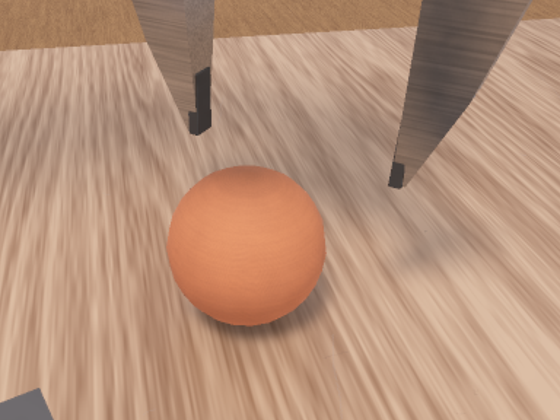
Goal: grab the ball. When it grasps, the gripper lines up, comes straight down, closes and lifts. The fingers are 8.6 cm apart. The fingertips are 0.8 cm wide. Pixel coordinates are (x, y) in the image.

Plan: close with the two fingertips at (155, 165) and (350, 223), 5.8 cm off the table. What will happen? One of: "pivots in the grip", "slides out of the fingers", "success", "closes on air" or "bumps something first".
slides out of the fingers
